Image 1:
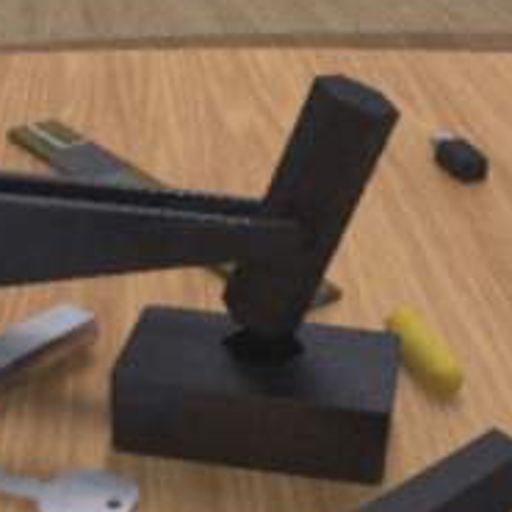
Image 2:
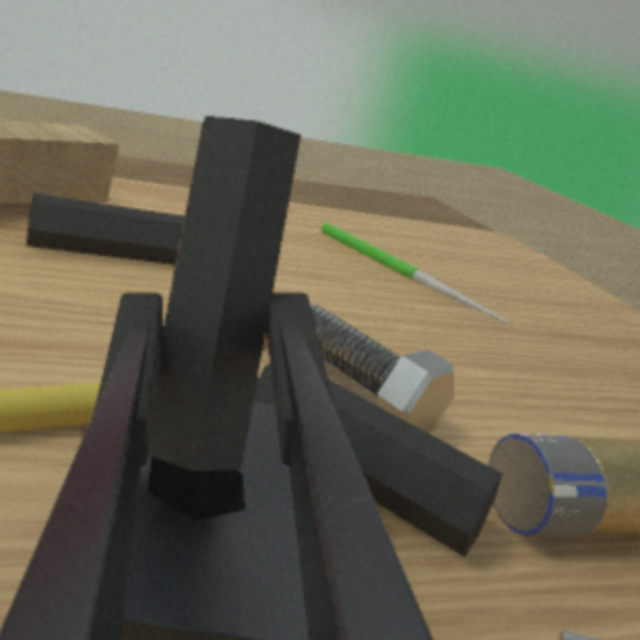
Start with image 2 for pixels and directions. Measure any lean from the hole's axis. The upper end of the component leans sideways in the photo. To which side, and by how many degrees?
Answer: Left, 4°

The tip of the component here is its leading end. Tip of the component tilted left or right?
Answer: Right

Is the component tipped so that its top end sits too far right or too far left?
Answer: left

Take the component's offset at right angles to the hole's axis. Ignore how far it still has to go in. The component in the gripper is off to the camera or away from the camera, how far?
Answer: To the camera, 2.2 mm.

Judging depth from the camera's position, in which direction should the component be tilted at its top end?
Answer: Toward the camera's position

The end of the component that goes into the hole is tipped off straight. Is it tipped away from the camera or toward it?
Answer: toward

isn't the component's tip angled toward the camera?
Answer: yes

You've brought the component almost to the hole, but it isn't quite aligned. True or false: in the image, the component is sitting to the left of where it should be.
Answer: True

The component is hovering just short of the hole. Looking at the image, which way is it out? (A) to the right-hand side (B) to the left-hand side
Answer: B

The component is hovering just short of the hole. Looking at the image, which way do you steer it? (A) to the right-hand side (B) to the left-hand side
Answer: A
